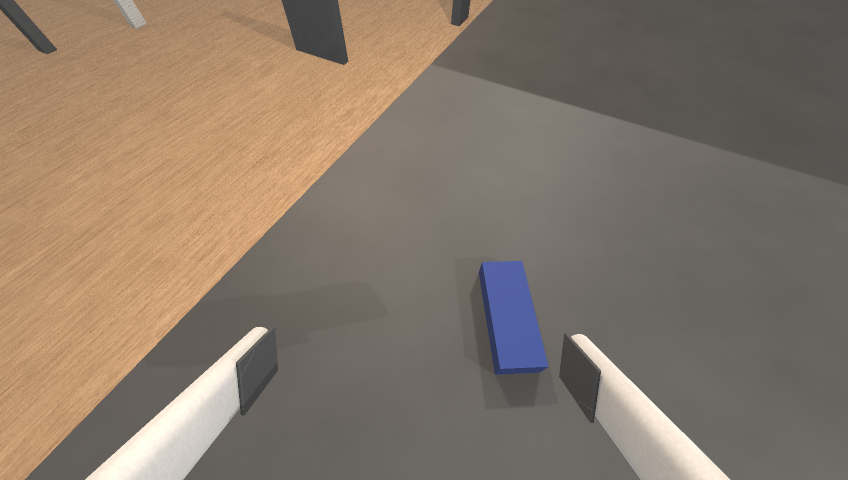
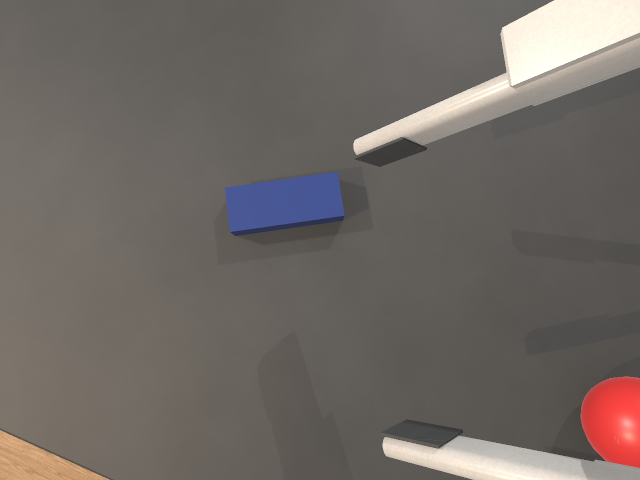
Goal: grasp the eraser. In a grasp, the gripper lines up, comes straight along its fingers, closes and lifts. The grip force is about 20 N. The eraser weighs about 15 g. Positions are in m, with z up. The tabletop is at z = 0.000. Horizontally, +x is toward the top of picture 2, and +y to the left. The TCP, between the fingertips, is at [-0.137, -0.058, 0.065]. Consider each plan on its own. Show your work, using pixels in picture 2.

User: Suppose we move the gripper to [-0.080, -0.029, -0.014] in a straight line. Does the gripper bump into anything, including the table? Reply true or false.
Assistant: Path of the gripper's tip: [379, 287] to [307, 194]
Height above the table: 0.065 m to -0.014 m
After 0.077 m, a finger hits the table at [337, 301].
Answer: true

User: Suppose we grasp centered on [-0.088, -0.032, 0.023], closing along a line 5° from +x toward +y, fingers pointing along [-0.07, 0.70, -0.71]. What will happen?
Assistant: Open fingertips: [304, 99] and [322, 288]
Their height above the table: 0.023 m
Way in: clear.
Between the pads: nothing. They close 0.006 m short of it.
Answer: The fingers miss it, and close on air.

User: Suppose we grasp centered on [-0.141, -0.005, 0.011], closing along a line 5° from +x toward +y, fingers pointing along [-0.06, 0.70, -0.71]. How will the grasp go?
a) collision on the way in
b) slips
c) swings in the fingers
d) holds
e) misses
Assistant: Open fingertips: [253, 206] and [264, 399]
Their height above the table: 0.011 m
Way in: a finger hits the eraser at [277, 203].
Answer: a

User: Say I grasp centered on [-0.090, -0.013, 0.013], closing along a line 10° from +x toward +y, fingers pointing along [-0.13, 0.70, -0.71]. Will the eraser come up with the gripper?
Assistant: Open fingertips: [261, 113] and [292, 291]
Their height above the table: 0.013 m
Way in: clear.
The fingers overlap it by 0.008 m from their tips.
Width at the pads: 0.023 m
Once gripped, the pads press on it head-on.
Weight: about 15 g
Center of mass: [285, 204]
The pads can hold that.
Answer: Yes
